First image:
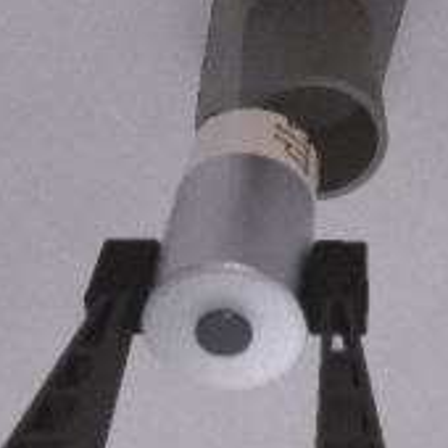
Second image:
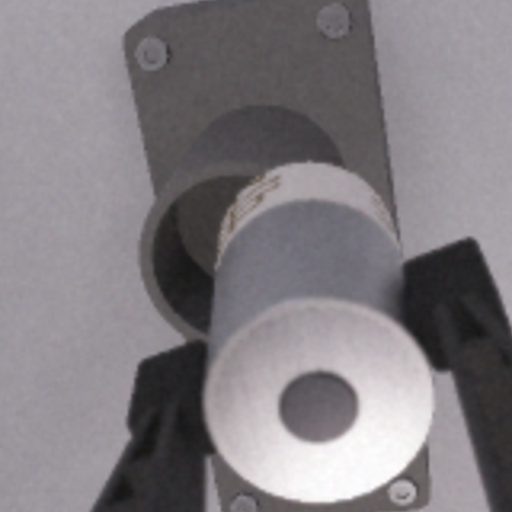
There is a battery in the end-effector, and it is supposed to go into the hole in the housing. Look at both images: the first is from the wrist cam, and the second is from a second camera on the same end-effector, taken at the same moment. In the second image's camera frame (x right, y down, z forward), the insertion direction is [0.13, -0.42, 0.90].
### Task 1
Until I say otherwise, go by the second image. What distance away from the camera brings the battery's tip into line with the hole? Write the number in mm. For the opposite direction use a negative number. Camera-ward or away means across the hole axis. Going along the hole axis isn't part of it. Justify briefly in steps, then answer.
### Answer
The second image: tip at (306, 247), hole at (237, 260)
The first image: tip at (252, 165), hole at (312, 141)
Let g be the gap along the axis, d the offset away from the second image's camera, and s the offset to the right in the second image
s ≈ 9.5 mm
In the second image it looks -5.3 mm out along the axis: 0.33 g + 0.94 d - 0.07 s = -5.3
In the first image it looks 4.1 mm out along the axis: 0.57 g - 0.64 d - 0.51 s = 4.1
Solving: g = 7.3 mm, d = -7.5 mm
=> 7.5
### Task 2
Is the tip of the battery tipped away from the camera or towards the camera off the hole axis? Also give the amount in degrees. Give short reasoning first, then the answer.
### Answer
Tip at (306, 247)
50 mm back along its center line: (318, 405)
If it were straight, that would be at (278, 382)
The difference has a component of 11.6 px away from the camera
At about 8.17 px/mm, that's 11.6 / 8.17 = 1.4 mm
Its back end leans asin(1.4 / 50) = 2° that way, so its tip points towards the camera
=> 2 degrees towards
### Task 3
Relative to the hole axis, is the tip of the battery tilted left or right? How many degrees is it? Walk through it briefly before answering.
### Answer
Tip at (306, 247)
50 mm back along its center line: (318, 405)
If it were straight, that would be at (278, 382)
The difference has a component of 45.7 px right
At about 8.96 px/mm, that's 45.7 / 8.96 = 5.1 mm
Its back end leans asin(5.1 / 50) = 6° that way, so its tip points left
=> 6 degrees left
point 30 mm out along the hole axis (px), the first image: (316, 236)
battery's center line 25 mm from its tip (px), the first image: (240, 238)
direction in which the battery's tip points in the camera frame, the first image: [-0.02, -0.51, 0.86]
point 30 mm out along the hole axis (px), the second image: (212, 330)
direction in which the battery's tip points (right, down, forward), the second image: [0.04, -0.47, 0.88]
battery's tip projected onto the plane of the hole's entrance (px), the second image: (309, 232)
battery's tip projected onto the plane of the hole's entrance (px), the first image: (253, 143)
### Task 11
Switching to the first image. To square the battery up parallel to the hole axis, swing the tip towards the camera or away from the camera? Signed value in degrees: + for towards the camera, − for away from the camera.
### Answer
5
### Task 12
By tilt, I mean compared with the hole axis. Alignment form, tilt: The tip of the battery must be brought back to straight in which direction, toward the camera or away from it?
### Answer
The tip must be brought back 5° toward the camera.
